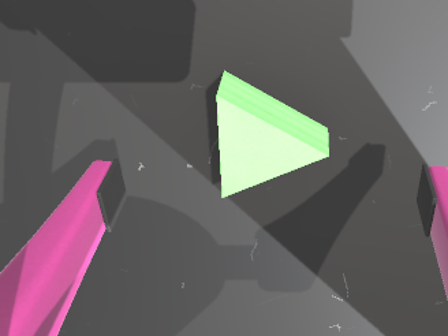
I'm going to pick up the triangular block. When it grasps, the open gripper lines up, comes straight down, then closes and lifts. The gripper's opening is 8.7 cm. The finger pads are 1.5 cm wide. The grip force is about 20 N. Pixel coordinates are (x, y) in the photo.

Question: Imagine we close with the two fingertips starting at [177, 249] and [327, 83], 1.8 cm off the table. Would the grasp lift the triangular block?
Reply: No
